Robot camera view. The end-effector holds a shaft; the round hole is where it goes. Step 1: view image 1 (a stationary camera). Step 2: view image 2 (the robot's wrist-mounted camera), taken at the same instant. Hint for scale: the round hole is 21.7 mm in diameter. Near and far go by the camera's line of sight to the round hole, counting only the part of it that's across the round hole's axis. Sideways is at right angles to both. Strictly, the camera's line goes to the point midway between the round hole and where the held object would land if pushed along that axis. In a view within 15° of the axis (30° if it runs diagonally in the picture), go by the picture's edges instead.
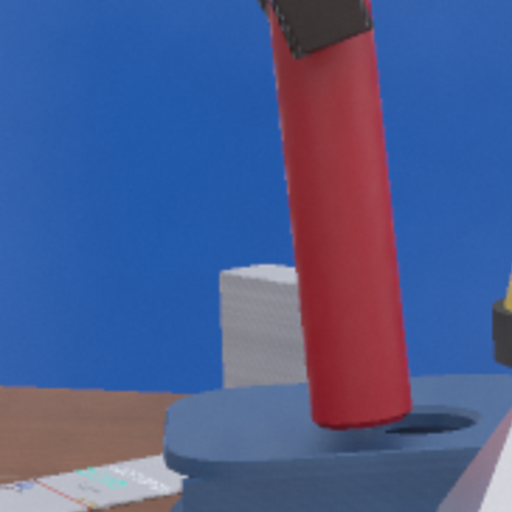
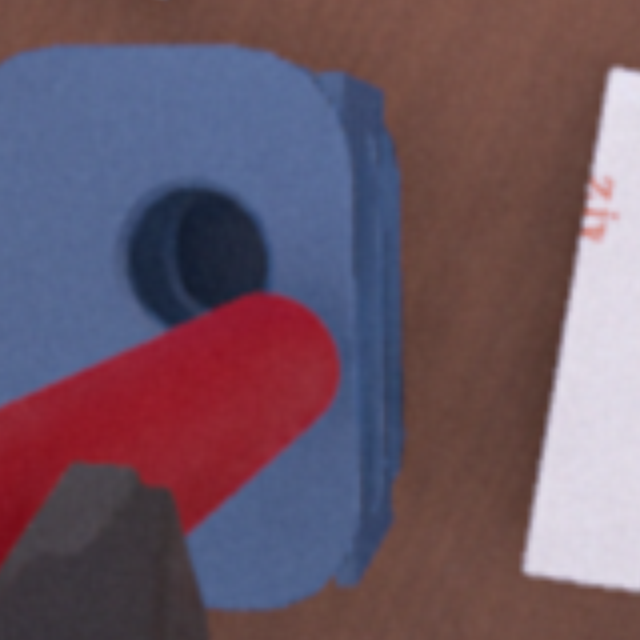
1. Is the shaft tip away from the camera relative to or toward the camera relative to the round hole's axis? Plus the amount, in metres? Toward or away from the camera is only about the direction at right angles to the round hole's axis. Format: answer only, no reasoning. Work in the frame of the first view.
0.014 m toward
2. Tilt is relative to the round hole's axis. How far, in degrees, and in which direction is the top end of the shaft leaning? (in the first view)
4° to the left
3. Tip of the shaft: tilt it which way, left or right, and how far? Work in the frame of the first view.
4° to the left
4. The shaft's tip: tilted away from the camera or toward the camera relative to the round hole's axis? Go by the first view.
toward
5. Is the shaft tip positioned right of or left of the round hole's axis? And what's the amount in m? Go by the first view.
0.012 m left
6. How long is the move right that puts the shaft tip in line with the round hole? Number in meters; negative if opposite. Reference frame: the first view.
0.012
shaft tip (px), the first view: (363, 420)
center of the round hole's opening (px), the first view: (422, 419)
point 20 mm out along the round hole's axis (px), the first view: (419, 321)
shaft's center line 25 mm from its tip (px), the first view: (349, 292)
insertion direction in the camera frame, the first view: [0.02, 0.99, 0.12]
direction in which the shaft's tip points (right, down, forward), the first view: [0.10, 0.99, 0.06]
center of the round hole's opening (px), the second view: (192, 264)
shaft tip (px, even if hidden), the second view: (274, 362)
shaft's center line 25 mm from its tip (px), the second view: (205, 406)
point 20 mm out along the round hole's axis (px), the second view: (141, 274)
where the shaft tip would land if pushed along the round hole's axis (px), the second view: (280, 358)
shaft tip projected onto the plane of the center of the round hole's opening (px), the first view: (363, 438)
